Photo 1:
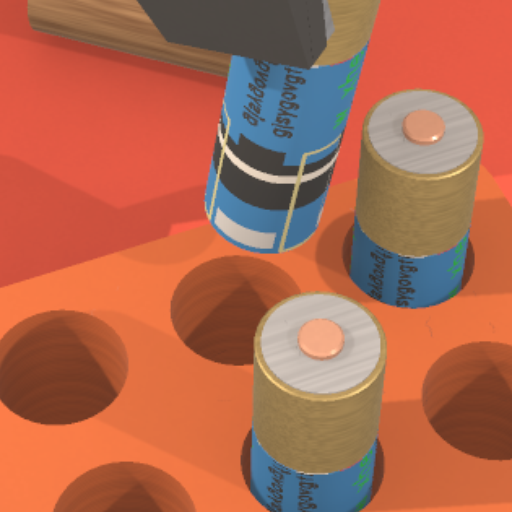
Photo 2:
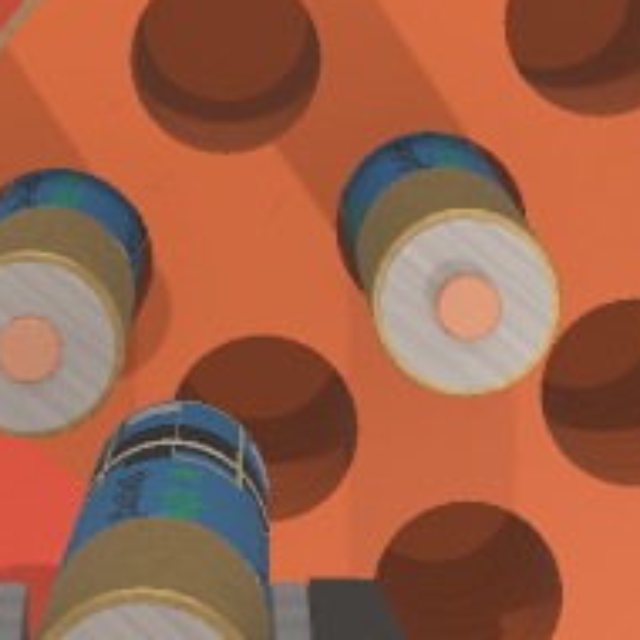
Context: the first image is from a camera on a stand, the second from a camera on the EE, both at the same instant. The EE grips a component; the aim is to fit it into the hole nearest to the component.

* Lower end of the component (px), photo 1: (262, 207)
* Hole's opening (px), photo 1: (237, 309)
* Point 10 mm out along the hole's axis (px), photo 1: (238, 259)
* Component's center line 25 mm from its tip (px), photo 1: (293, 75)
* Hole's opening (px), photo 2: (263, 429)
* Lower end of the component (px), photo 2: (180, 488)
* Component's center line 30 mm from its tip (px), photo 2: (161, 607)
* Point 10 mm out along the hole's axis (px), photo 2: (265, 472)
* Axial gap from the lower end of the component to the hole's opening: 12.1 mm
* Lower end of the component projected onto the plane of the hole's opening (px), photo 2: (183, 435)
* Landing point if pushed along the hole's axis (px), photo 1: (260, 267)
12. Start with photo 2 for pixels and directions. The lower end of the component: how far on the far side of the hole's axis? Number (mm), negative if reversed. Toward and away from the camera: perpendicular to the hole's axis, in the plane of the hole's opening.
0.6
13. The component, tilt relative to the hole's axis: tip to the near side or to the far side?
Far side
